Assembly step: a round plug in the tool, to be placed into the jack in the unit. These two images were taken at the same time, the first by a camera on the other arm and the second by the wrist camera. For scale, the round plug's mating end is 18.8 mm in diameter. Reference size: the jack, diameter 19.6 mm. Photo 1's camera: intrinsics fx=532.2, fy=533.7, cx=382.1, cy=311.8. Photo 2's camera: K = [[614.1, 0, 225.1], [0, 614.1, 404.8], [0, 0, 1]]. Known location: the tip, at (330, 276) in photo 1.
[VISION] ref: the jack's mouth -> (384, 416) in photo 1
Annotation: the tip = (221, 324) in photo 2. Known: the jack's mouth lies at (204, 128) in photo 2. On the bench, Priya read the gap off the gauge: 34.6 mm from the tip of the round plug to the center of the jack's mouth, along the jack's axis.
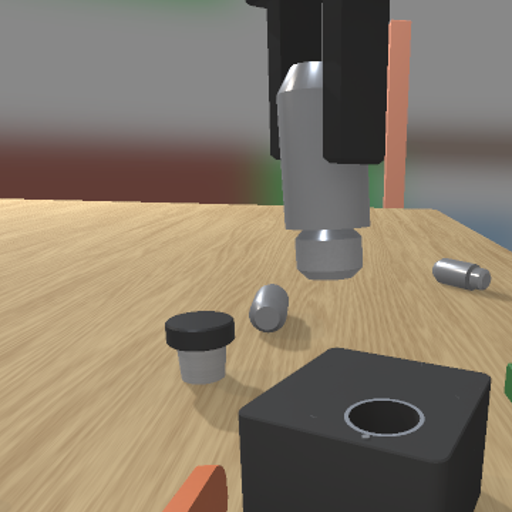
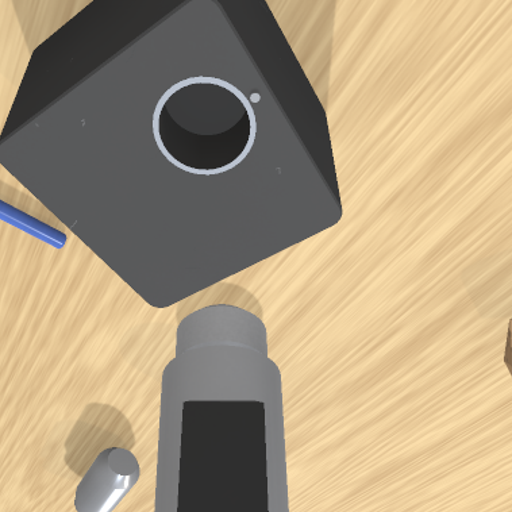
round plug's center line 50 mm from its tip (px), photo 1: (321, 90)
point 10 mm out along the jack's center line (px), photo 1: (385, 382)
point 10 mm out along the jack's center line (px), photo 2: (203, 155)
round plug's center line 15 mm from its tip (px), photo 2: (221, 384)
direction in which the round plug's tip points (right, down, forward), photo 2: [0.00, -0.86, 0.50]
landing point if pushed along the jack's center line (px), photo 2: (222, 219)
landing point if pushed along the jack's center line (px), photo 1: (330, 388)
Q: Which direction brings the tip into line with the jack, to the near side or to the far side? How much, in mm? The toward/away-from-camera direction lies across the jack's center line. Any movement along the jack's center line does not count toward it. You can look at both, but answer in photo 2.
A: near side, 23 mm
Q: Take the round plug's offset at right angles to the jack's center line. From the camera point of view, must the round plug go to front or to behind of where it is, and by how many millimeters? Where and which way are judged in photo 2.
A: To front, 23 mm
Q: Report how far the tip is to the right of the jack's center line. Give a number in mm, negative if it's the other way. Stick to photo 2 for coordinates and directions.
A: 5
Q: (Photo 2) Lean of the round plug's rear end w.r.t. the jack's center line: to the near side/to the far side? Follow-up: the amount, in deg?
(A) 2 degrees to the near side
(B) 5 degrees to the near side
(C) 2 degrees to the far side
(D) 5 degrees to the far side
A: D
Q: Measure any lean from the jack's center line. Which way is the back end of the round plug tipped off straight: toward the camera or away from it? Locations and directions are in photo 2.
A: The back end is tipped away from the camera.
